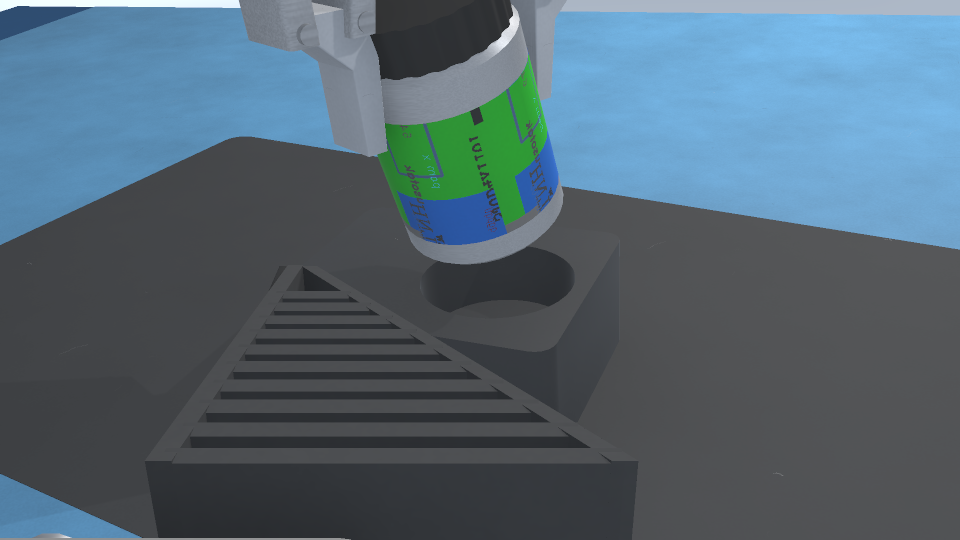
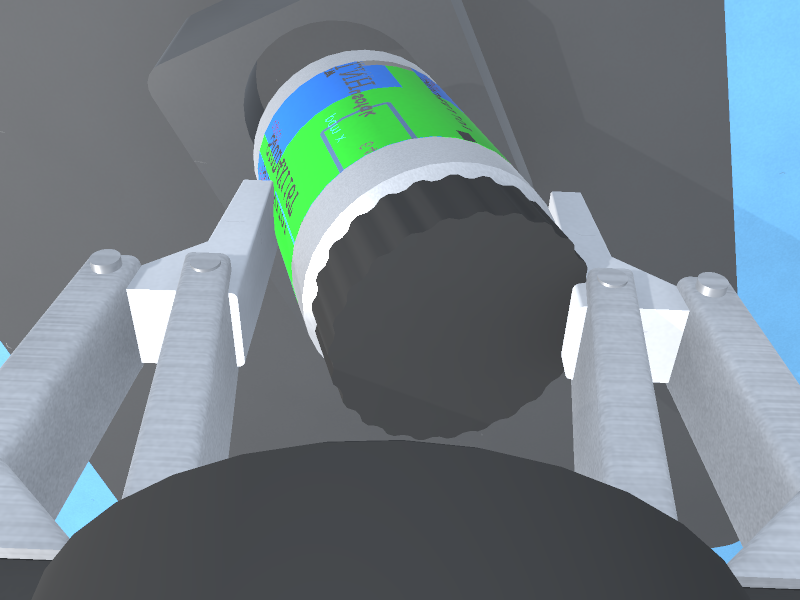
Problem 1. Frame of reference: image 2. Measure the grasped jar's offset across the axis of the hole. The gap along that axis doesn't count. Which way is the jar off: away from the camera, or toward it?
toward
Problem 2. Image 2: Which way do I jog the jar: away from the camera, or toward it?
away
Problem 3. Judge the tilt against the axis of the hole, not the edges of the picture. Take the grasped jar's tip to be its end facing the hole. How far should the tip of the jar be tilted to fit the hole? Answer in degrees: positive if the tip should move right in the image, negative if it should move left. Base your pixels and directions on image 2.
+16°
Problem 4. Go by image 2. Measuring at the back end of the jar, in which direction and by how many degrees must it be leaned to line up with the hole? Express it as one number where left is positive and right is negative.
+16°
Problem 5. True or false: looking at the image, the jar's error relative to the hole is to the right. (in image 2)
True
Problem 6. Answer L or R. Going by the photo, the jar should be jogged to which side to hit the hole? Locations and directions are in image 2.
L
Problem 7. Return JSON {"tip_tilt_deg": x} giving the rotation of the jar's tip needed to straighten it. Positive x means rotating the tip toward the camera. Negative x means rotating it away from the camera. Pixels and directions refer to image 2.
{"tip_tilt_deg": 4}
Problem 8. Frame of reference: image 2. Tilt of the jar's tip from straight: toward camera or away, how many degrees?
Away, 4°
